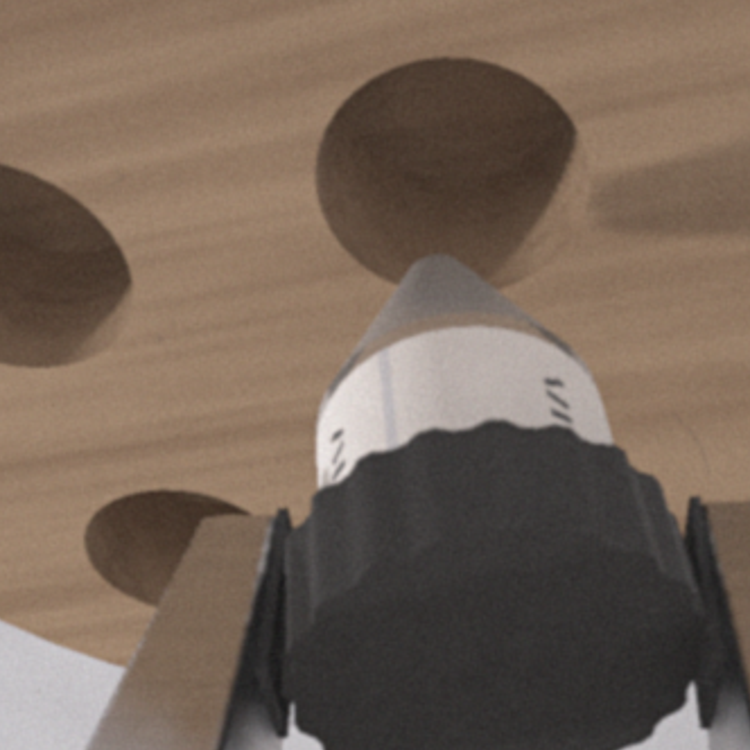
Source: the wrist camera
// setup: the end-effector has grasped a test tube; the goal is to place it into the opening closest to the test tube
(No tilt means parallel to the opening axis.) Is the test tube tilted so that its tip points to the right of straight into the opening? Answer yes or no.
no

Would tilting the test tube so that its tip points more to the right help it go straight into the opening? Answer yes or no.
yes

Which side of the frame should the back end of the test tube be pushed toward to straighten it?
Left

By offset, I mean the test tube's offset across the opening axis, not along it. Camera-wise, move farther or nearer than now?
Nearer

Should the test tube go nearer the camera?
Yes

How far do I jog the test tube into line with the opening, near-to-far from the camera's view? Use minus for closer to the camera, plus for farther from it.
-5 mm

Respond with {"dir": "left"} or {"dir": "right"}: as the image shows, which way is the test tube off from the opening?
{"dir": "left"}

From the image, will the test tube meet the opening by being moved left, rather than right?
No

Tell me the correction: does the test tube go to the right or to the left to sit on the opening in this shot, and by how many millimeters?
To the right, 1 millimeter

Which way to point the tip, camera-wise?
Toward the camera.
